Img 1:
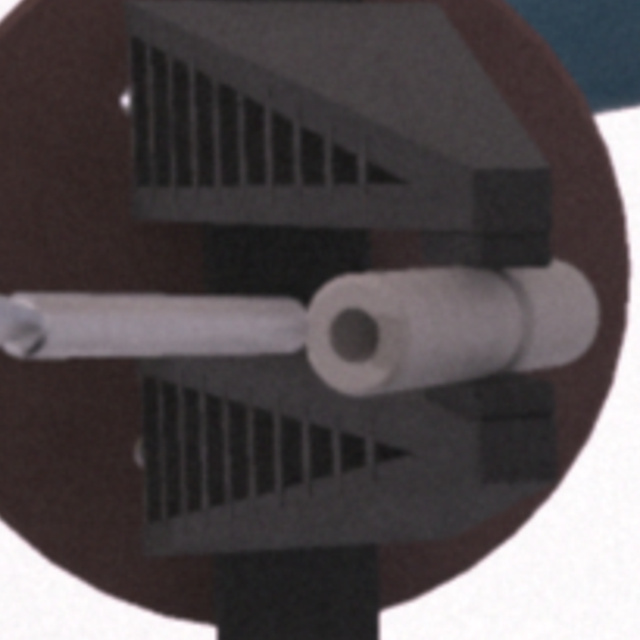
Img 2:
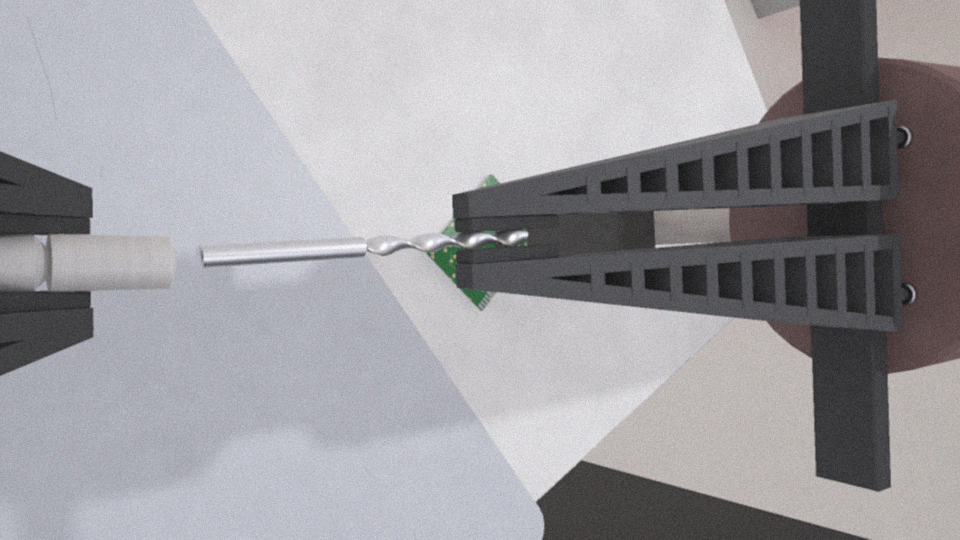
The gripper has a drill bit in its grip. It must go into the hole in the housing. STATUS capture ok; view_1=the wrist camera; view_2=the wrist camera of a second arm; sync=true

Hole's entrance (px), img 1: [354, 335]
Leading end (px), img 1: [288, 325]
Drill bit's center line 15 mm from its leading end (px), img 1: [132, 325]
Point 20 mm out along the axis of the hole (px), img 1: [151, 359]
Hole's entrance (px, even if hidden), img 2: [169, 262]
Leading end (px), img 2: [198, 256]
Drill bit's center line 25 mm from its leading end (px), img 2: [368, 246]
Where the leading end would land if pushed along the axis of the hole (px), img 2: [174, 256]
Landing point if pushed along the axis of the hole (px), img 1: [316, 322]
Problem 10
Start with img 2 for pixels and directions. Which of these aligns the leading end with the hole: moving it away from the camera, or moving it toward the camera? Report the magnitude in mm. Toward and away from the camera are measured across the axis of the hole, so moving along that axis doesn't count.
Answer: 2.5 mm away
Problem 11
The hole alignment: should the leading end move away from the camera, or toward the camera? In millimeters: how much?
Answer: 2.5 mm away
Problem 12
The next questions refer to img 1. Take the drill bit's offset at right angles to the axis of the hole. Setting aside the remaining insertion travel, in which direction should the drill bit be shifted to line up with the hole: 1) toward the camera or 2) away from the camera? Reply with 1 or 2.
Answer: 1
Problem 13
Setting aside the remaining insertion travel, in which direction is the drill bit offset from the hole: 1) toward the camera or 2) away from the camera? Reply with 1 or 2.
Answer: 2
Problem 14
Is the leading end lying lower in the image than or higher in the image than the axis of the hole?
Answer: Higher
